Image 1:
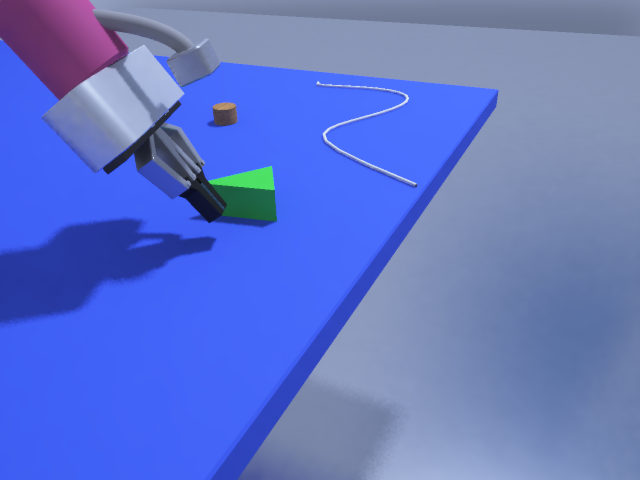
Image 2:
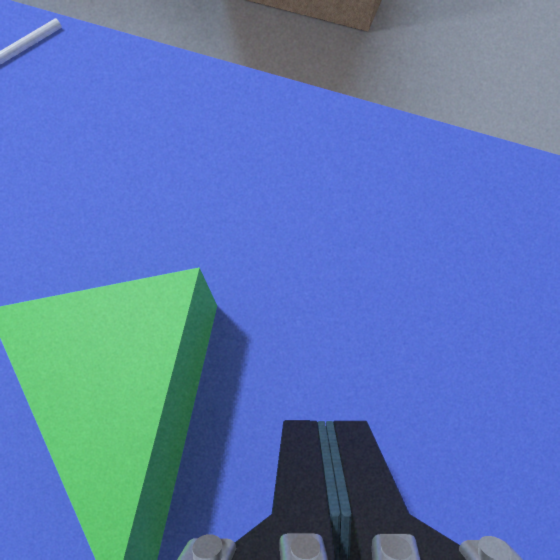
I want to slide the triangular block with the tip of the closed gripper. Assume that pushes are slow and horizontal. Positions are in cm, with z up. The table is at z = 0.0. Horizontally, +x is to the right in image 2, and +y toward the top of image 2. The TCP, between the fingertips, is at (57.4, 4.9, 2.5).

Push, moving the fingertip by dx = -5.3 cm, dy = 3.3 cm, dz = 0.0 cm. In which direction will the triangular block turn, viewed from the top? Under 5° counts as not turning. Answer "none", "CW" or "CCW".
CCW

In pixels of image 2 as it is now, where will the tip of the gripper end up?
(131, 322)
